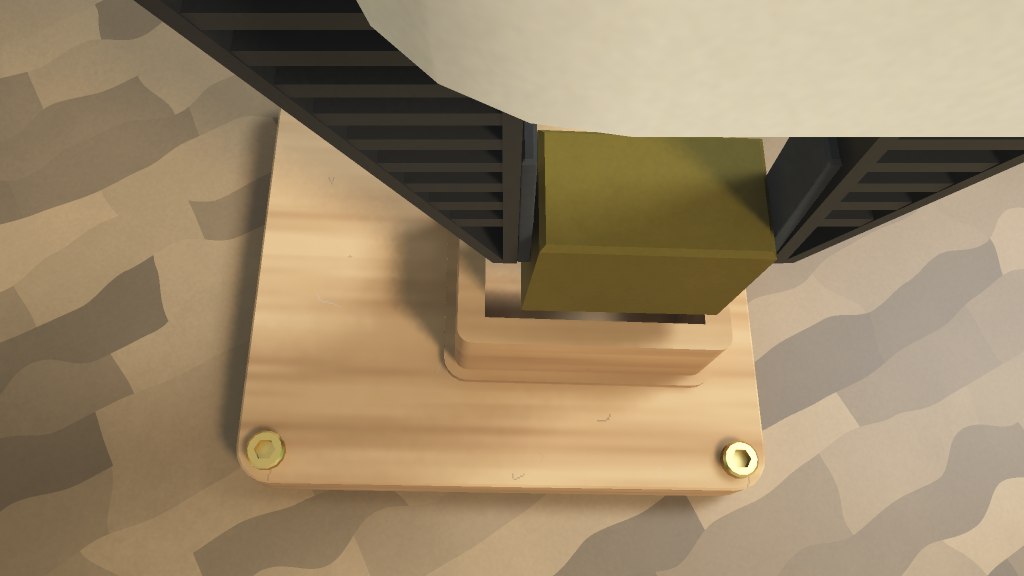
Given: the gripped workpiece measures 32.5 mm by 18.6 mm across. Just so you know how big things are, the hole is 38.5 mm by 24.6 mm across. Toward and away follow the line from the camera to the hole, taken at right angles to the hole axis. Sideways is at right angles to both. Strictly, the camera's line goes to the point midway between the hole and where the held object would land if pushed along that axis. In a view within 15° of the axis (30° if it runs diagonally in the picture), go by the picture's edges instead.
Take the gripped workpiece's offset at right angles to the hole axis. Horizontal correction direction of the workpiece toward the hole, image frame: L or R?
L
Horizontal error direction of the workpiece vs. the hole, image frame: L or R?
R
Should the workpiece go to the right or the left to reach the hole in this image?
The left
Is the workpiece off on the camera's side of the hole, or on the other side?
the camera's side
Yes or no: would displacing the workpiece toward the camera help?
No
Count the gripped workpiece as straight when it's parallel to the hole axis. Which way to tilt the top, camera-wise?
Away from the camera.
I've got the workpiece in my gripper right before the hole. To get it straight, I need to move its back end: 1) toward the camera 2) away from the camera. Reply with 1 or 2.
2
